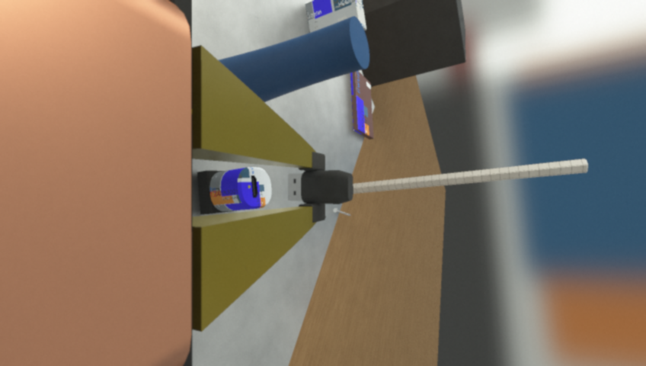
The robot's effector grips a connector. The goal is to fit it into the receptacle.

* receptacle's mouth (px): x=254, y=186
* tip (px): x=290, y=187
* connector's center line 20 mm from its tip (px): x=324, y=187
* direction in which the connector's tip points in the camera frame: [-0.89, 0.01, 0.46]
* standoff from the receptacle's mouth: 43.6 mm
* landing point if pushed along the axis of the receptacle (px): x=229, y=194
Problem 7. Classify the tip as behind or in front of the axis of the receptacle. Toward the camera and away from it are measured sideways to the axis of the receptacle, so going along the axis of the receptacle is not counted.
in front
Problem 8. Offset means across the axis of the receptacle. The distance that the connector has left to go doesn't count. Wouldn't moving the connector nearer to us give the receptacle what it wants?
No
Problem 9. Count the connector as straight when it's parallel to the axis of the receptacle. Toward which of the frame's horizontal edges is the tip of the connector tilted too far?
Toward the top edge
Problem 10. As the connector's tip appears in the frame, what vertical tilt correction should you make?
Tip tilted down
